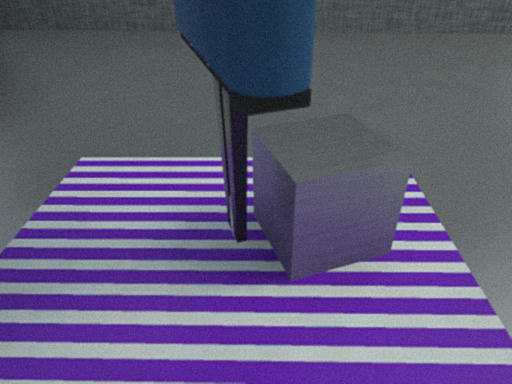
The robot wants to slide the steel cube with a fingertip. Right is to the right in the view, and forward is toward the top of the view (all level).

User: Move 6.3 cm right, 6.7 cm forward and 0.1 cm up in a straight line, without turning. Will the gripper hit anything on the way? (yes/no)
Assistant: yes
